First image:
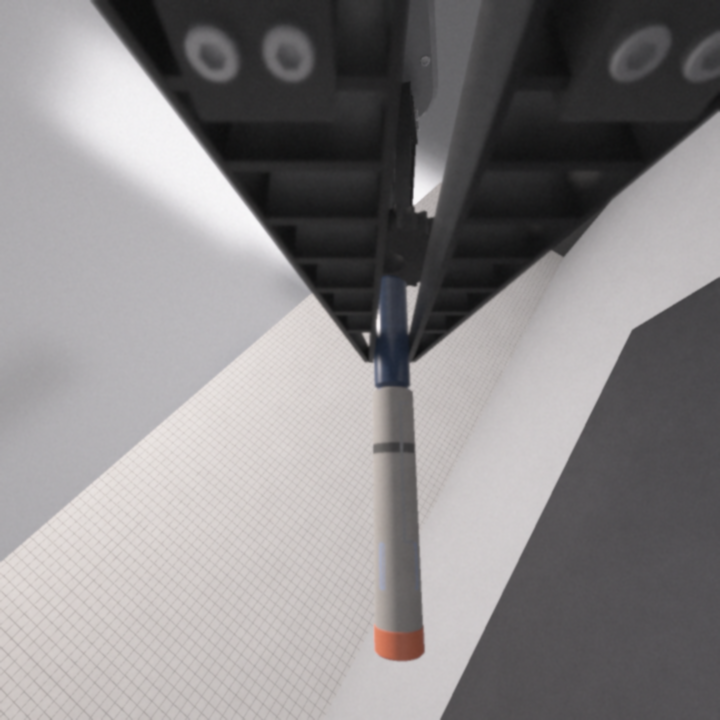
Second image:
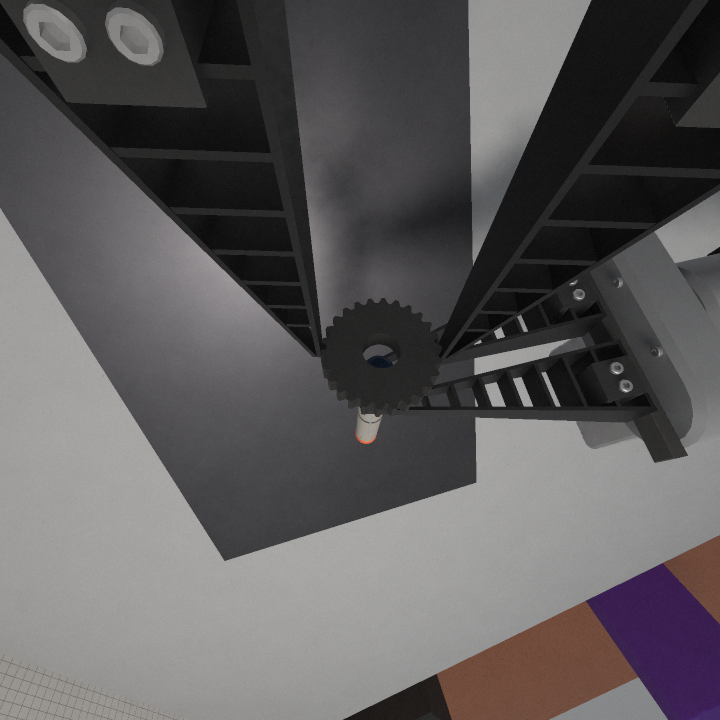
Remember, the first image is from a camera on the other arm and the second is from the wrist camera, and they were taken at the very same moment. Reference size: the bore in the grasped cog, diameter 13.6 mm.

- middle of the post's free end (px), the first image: (389, 281)
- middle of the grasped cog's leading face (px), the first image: (388, 263)
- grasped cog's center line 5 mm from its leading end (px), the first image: (388, 252)
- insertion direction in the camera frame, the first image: [0.00, 0.95, -0.32]
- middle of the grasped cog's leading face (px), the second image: (379, 360)
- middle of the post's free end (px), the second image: (379, 367)
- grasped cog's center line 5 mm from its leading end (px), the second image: (380, 355)
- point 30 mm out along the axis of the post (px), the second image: (386, 332)
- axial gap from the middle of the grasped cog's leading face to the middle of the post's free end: 8 mm
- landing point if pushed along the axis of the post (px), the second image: (378, 368)
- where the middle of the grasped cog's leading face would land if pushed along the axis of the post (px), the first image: (388, 282)
